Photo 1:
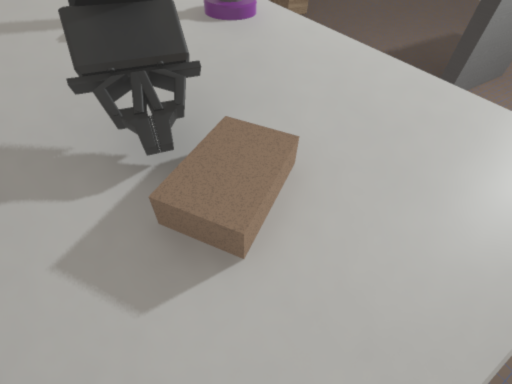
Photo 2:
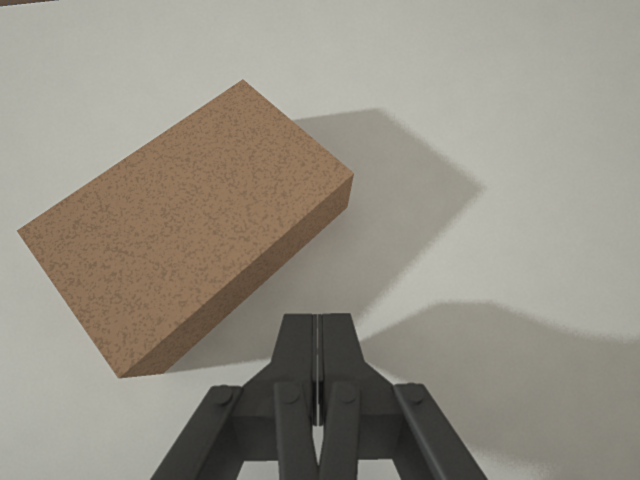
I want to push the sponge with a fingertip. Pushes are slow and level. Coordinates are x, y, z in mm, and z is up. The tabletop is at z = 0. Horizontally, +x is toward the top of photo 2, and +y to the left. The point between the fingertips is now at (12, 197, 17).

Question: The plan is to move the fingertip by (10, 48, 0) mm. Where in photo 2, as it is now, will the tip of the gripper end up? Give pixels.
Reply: (172, 303)

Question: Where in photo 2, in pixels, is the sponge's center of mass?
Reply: (205, 217)

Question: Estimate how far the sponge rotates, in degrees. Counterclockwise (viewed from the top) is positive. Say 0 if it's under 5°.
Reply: -22
